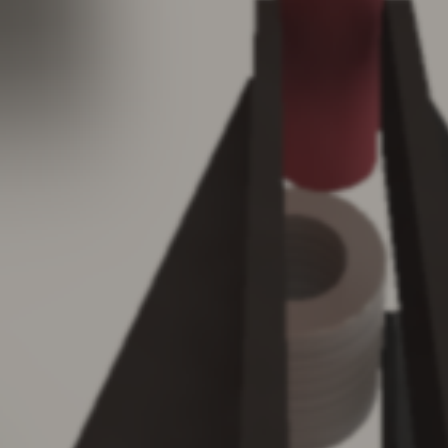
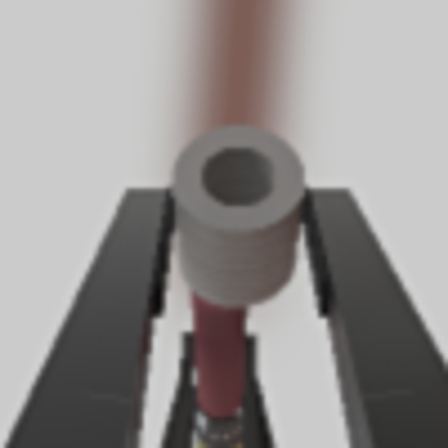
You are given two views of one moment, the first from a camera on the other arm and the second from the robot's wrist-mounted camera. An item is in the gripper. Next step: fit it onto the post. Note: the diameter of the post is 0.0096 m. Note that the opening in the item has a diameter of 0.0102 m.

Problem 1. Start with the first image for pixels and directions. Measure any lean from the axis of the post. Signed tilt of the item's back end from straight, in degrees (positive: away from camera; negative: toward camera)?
+7°
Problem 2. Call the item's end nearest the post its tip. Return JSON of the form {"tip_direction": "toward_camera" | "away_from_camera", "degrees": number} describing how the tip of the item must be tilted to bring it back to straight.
{"tip_direction": "away_from_camera", "degrees": 7}
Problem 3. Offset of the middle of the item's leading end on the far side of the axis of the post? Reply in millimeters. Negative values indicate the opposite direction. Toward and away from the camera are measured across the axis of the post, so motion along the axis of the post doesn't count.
-0.9
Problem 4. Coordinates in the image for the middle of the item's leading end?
(293, 256)
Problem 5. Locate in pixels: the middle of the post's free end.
(324, 156)
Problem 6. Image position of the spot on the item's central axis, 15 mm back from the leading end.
(292, 349)
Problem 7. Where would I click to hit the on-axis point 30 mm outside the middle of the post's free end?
(318, 379)
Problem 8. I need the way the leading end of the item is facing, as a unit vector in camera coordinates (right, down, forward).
[0.00, -0.74, -0.67]
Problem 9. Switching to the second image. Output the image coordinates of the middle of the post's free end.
(219, 284)
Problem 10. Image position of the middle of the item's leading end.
(237, 257)
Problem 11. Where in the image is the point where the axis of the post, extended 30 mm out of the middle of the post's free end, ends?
(219, 194)
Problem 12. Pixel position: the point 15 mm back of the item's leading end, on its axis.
(238, 199)
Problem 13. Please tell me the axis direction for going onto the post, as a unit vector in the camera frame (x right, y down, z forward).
[0.00, 0.64, 0.76]
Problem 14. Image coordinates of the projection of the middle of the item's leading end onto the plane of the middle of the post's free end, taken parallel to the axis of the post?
(236, 289)
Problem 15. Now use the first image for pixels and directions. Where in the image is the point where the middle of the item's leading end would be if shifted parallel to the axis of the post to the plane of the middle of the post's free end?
(295, 162)
